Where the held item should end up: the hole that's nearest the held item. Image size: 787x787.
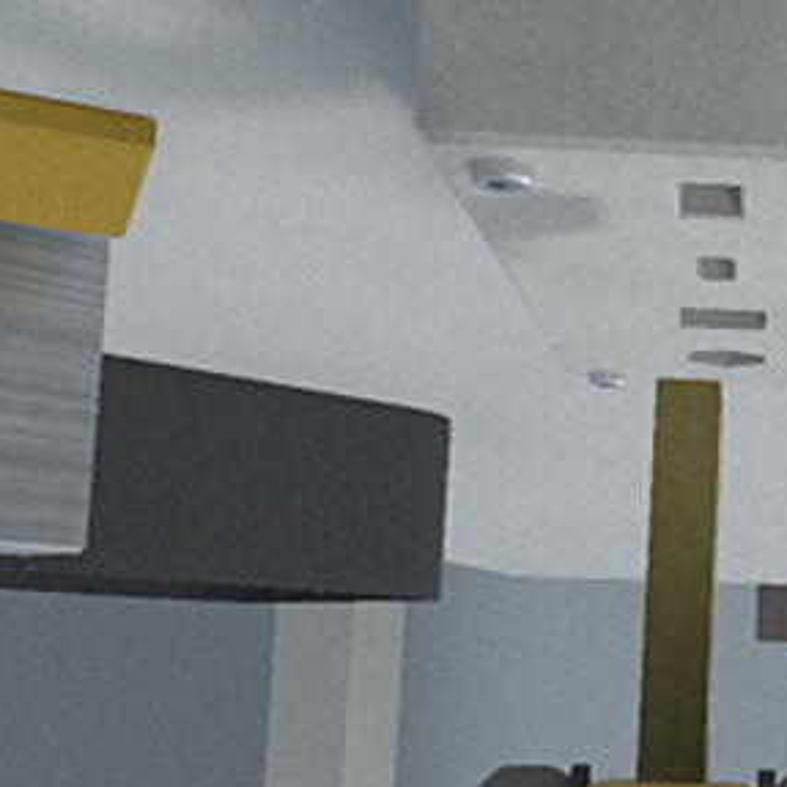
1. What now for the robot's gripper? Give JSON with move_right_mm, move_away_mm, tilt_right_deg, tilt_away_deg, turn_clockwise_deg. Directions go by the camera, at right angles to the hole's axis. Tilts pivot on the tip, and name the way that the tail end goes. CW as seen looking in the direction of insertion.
{"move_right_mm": 0.7, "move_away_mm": 3.3, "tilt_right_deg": 0, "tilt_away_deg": 2, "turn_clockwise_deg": 0}
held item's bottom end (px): [691, 390]
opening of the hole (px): [708, 202]
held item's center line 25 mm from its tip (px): [676, 712]
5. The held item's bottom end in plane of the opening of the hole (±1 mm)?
no
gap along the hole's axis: 16.2 mm
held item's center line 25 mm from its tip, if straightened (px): [677, 712]
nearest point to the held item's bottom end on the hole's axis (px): [700, 398]
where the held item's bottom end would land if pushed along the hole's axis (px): [700, 189]
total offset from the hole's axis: 3.4 mm
